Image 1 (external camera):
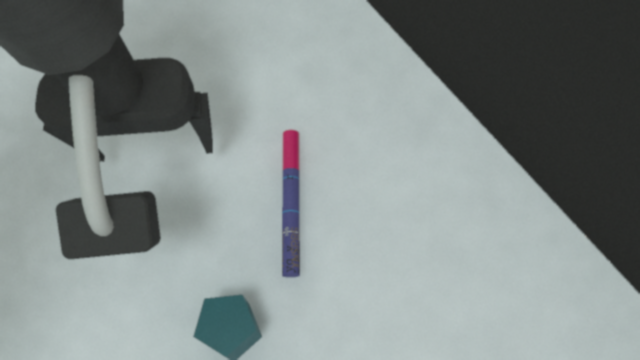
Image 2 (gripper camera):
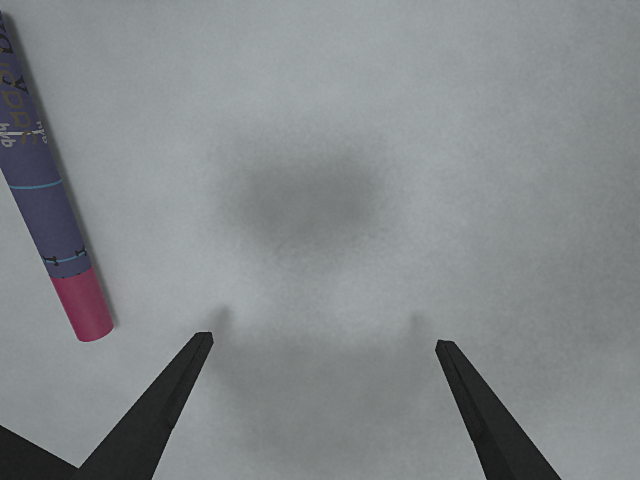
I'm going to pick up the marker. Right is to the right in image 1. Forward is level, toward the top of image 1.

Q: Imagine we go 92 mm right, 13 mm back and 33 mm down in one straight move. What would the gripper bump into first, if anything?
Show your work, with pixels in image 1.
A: Path of the gripper's tip: [155, 155] to [259, 181]
Height above the table: 32 mm to -1 mm
After 67 mm, a finger hits the marker at [283, 170].
Answer: The marker
